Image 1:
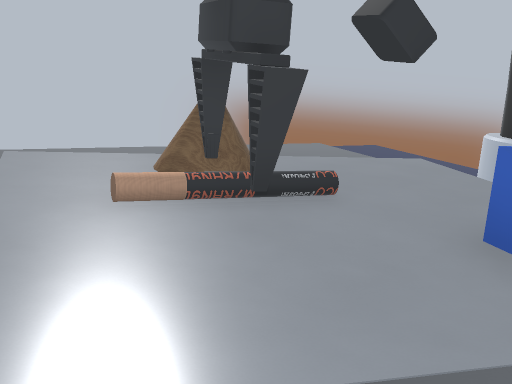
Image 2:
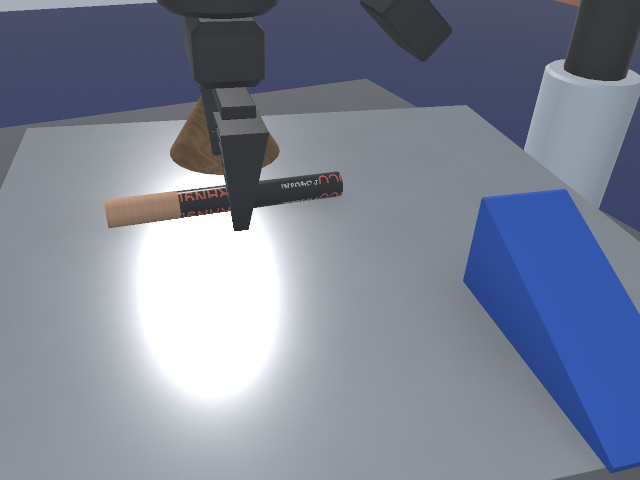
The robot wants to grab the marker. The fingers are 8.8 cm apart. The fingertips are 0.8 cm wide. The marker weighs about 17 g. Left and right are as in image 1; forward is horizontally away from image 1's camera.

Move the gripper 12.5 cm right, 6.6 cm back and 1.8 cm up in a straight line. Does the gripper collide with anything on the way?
No.
